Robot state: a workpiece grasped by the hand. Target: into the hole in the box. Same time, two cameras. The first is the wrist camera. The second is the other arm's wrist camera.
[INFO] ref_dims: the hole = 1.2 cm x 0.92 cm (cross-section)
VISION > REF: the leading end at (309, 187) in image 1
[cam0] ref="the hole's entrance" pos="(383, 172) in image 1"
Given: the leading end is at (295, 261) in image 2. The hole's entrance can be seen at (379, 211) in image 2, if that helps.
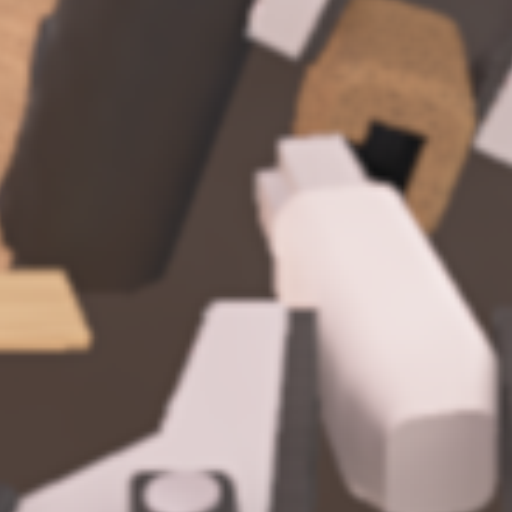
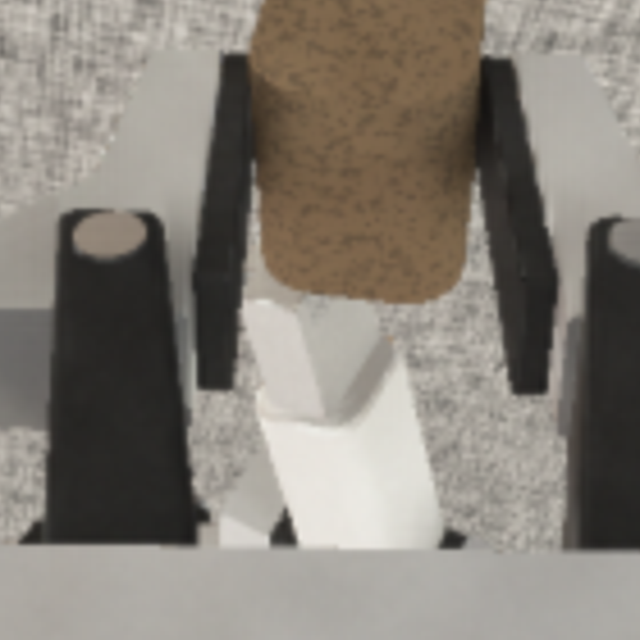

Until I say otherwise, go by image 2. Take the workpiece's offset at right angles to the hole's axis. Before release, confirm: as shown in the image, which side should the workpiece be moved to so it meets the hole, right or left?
Right
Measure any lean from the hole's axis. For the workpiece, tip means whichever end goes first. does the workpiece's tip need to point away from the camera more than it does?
no
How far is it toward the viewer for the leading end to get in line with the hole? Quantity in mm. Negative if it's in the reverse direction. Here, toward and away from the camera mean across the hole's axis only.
+2
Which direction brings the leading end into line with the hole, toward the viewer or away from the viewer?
Toward
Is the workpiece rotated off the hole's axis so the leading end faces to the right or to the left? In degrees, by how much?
11° left
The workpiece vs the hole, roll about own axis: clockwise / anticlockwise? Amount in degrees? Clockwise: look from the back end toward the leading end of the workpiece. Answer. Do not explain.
18° anticlockwise
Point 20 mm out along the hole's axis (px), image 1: (384, 260)
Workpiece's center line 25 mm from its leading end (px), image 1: (362, 299)
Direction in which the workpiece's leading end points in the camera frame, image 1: [-0.23, -0.41, 0.88]
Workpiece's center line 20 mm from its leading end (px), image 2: (336, 407)
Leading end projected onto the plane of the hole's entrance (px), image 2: (292, 200)
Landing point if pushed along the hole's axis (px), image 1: (312, 153)
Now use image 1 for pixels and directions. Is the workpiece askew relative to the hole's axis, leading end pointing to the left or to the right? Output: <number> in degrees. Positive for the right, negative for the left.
-13
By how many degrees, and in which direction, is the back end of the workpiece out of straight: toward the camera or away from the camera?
3°, toward the camera
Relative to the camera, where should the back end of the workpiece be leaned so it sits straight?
Away from the camera
